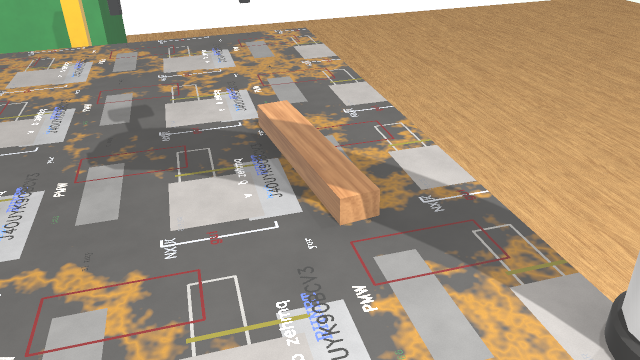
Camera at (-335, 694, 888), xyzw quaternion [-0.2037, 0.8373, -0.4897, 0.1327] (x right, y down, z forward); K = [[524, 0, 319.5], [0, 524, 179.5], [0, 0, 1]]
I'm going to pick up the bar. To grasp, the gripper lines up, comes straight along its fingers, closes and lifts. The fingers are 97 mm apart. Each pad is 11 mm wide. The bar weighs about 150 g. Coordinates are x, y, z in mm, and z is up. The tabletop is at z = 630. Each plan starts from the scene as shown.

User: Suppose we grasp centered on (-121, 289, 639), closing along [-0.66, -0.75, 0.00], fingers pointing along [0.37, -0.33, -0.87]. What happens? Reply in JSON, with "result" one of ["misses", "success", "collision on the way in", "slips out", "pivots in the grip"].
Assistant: {"result": "success"}

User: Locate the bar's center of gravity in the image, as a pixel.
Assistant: (308, 151)

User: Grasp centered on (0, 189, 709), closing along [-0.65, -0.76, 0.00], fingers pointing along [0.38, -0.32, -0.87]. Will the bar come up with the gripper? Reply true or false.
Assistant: false

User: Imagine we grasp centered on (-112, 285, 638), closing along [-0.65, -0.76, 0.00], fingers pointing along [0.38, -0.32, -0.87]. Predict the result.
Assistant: It's held firmly, and lifts cleanly.

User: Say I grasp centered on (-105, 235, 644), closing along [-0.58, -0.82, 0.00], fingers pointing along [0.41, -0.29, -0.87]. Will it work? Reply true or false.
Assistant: false

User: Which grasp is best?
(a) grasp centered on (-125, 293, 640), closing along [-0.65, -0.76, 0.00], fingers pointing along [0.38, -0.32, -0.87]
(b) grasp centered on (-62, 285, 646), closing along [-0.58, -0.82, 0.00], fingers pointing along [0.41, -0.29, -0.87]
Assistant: (a)

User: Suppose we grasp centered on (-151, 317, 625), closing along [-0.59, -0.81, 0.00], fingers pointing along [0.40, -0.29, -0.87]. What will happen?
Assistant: A finger hits the table on the way in.

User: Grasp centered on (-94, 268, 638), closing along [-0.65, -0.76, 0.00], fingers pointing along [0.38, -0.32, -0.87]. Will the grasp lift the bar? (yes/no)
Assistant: yes

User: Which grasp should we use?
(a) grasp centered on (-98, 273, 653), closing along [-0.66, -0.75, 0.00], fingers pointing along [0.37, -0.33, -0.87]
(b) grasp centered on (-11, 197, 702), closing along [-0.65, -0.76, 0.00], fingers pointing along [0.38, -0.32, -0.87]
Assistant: (a)

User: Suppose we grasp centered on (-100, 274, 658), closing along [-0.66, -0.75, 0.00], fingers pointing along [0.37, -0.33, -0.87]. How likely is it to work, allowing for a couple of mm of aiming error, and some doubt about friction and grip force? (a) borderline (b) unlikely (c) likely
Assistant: a
